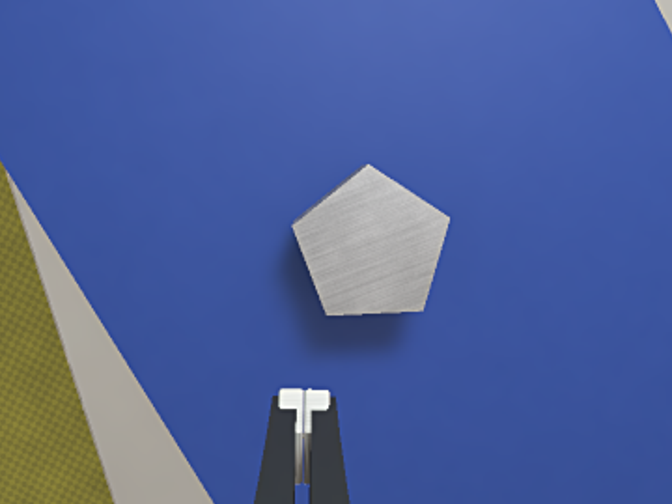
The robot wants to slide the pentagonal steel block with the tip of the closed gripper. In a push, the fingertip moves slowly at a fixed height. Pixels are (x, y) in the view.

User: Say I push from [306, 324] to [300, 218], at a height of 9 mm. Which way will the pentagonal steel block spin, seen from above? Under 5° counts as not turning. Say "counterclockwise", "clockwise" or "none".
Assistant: clockwise
